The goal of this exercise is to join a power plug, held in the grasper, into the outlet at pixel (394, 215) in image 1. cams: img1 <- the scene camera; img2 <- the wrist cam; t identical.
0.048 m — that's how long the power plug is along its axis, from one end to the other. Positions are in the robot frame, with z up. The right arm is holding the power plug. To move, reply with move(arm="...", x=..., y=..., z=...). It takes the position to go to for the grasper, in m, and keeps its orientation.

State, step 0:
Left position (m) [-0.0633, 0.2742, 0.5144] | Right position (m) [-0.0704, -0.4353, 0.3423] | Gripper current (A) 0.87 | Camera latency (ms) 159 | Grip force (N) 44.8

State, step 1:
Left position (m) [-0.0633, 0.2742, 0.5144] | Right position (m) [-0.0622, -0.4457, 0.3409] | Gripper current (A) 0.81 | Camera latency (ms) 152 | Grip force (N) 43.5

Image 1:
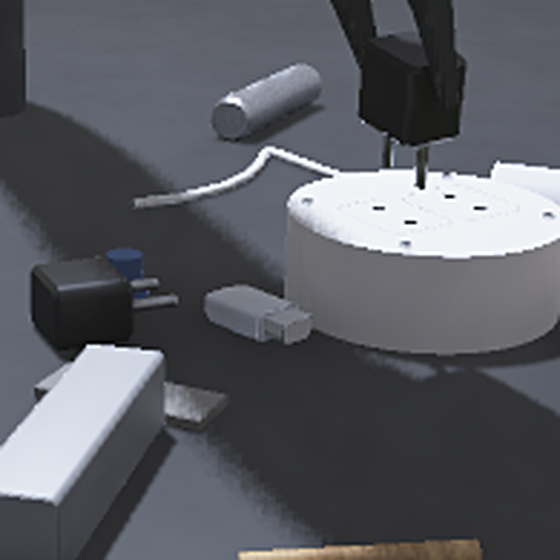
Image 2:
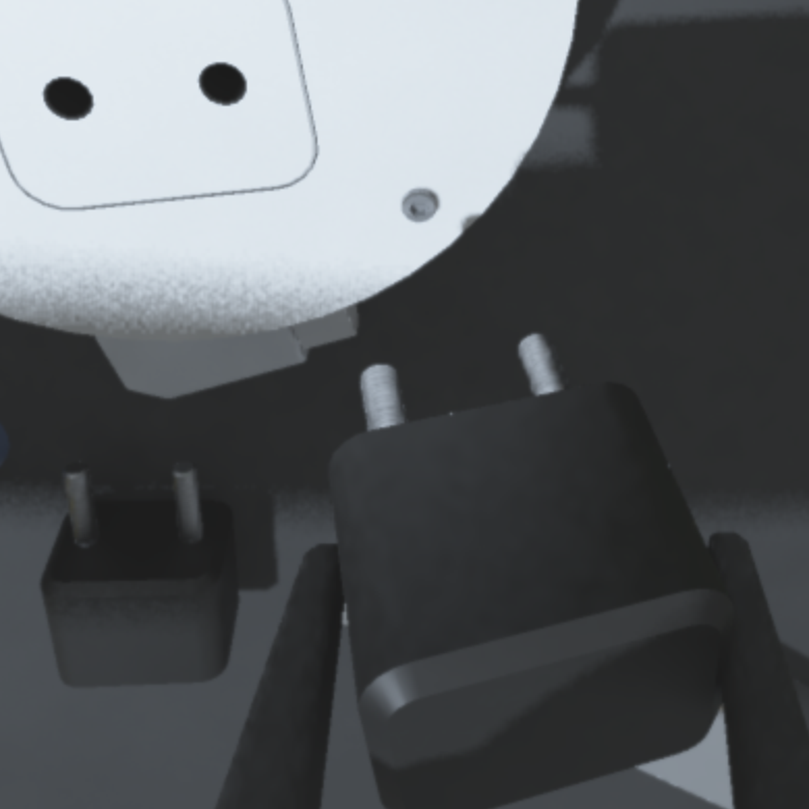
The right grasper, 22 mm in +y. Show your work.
Now at [-0.0622, -0.4457, 0.3409]
Move by [0.0000, 0.0220, 0.0000]
x: -0.0622 + 0.0000 = -0.0622
y: -0.4457 + 0.0220 = -0.4237
z: 0.3409 + 0.0000 = 0.3409
Answer: move(arm="right", x=-0.0622, y=-0.4237, z=0.3409)
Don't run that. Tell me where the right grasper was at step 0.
[-0.0704, -0.4353, 0.3423]
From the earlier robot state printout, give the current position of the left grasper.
[-0.0633, 0.2742, 0.5144]
